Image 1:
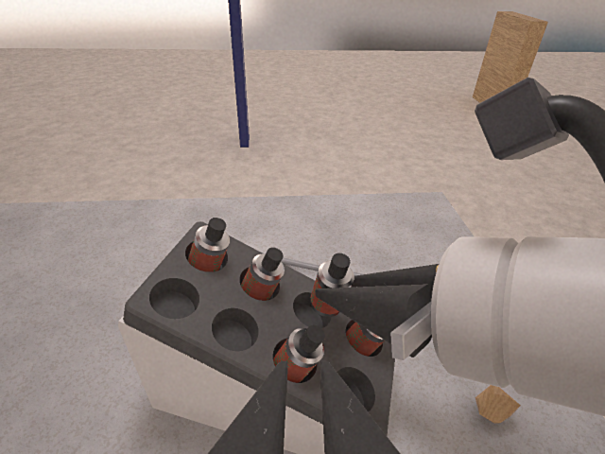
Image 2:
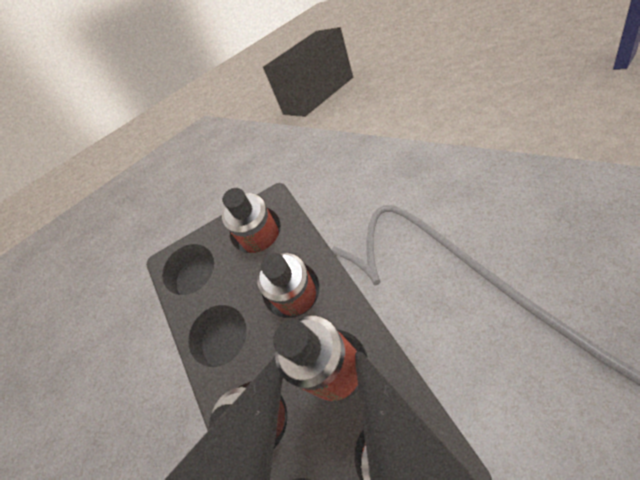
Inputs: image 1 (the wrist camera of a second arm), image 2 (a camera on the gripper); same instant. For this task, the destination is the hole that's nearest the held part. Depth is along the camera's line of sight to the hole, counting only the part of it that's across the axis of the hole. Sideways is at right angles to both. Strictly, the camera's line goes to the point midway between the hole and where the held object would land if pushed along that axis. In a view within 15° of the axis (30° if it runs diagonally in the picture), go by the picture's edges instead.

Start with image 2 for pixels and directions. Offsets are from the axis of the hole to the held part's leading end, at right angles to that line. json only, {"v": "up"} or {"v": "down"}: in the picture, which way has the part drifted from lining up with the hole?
{"v": "down"}

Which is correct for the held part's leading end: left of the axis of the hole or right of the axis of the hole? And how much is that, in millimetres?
right, 2.1 mm

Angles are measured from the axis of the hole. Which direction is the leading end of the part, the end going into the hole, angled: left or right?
right

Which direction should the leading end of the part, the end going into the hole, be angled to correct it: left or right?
left

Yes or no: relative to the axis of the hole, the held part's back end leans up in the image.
yes

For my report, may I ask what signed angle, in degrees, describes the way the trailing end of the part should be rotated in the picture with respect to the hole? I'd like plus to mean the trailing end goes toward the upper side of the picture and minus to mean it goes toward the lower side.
-7°
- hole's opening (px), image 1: (312, 309)
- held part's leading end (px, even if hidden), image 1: (325, 303)
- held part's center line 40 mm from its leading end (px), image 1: (338, 268)
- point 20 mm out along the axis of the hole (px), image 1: (323, 294)
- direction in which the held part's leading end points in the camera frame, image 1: [-0.15, 0.69, 0.71]
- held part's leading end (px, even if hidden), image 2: (337, 371)
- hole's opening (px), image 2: (335, 363)
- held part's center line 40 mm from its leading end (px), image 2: (300, 345)
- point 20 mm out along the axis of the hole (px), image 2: (330, 358)
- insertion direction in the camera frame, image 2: [0.14, 0.43, 0.89]
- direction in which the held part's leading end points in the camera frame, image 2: [0.33, 0.53, 0.78]
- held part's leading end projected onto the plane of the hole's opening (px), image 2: (339, 373)
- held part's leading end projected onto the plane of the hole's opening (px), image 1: (318, 313)
